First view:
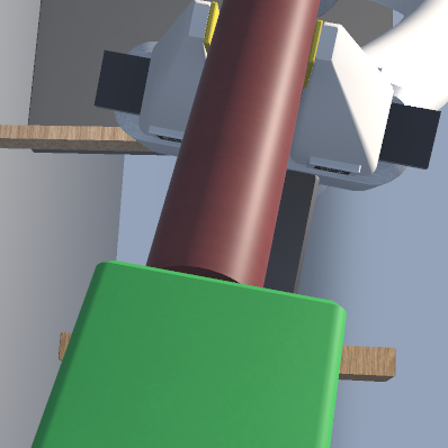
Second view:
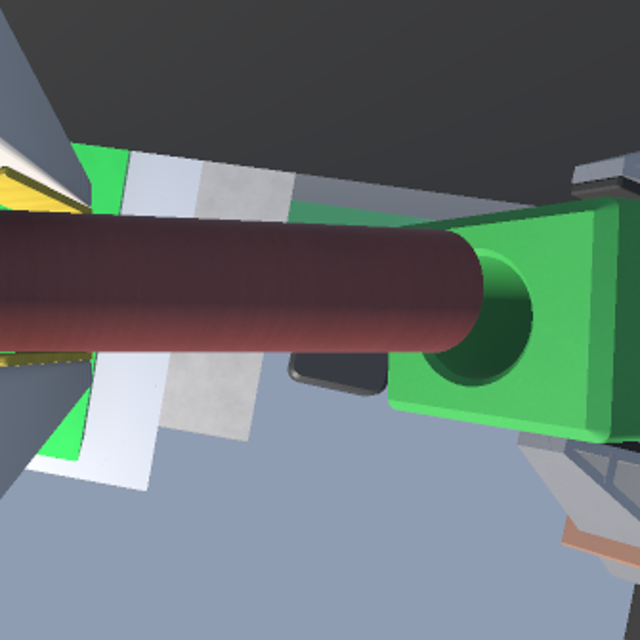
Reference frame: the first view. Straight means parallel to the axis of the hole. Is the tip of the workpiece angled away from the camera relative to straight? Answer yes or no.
yes
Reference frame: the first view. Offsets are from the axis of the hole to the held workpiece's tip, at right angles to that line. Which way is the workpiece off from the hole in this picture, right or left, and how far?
Left, 4.5 mm
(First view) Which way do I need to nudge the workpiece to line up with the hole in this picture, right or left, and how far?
Right, 4.5 mm
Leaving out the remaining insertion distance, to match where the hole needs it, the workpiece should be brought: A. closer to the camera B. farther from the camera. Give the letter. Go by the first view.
A
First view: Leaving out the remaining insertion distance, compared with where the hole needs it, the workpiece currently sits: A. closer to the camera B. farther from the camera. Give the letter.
B
